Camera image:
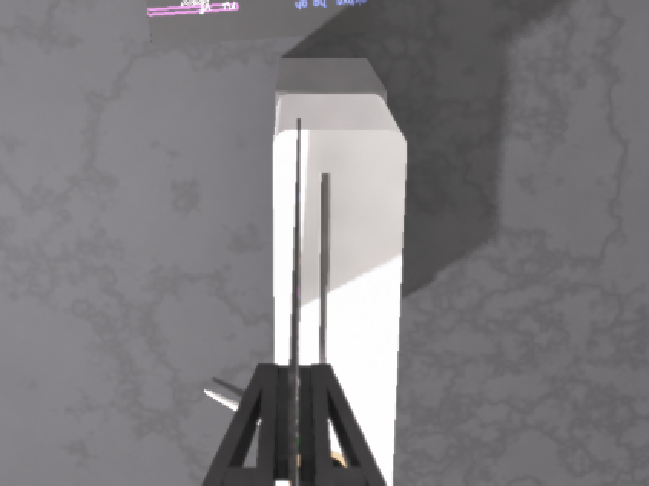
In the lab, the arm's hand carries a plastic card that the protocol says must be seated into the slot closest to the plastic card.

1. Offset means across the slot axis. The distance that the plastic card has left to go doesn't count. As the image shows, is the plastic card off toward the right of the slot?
No
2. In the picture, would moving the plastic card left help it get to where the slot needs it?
No
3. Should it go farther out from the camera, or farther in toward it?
Farther out from the camera, 17.0 mm.
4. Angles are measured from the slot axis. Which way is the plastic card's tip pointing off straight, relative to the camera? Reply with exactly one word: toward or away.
toward
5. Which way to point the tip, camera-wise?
Away from the camera.
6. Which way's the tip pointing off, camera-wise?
Toward the camera.
